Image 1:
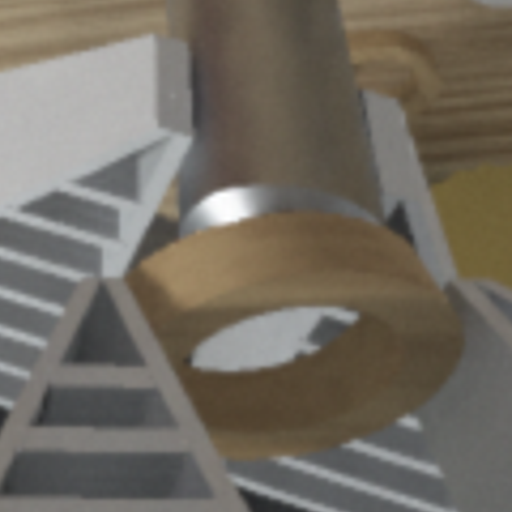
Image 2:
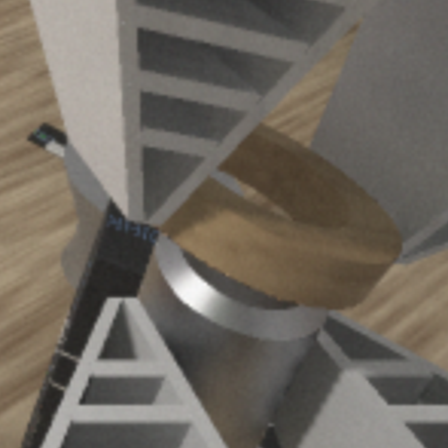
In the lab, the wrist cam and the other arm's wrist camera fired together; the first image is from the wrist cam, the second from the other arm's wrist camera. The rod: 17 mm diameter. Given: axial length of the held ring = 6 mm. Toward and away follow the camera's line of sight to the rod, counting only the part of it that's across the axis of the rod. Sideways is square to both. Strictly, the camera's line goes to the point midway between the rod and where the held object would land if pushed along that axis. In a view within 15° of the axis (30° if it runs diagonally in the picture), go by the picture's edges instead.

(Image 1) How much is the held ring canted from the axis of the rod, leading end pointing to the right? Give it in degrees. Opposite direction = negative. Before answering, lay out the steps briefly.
Leading end at (256, 310)
10 mm back along its center line: (311, 420)
If it were straight, that would be at (268, 420)
The difference has a component of 43.6 px to the right
At about 14.48 px/mm, that's 43.6 / 14.48 = 3.0 mm
Its back end leans asin(3.0 / 10) = 17° that way, so its leading end points to the left
Answer: -17
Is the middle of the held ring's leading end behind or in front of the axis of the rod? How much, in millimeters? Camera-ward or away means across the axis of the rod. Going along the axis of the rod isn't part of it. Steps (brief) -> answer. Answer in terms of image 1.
Image 1: leading end at (256, 310), rod at (284, 264)
Image 2: leading end at (227, 210), rod at (244, 259)
Let g be the gap along the axis, d the offset away from image 1's camera, and s the offset to the right in image 1
s ≈ -2.6 mm
In image 1 it looks 3.9 mm out along the axis: 0.81 g + 0.59 d + 0.01 s = 3.9
In image 2 it looks -3.1 mm across the axis (right is positive): 0.92 d + 0.4 s = -3.1
Solving: g = 6.5 mm, d = -2.2 mm
Answer: 2.2 mm in front
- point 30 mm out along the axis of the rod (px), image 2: (345, 25)
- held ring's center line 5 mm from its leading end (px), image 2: (252, 172)
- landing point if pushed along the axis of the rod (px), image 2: (210, 253)
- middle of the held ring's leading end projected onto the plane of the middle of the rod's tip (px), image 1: (249, 247)
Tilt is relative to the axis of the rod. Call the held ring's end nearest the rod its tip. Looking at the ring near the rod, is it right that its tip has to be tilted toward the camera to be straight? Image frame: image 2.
No
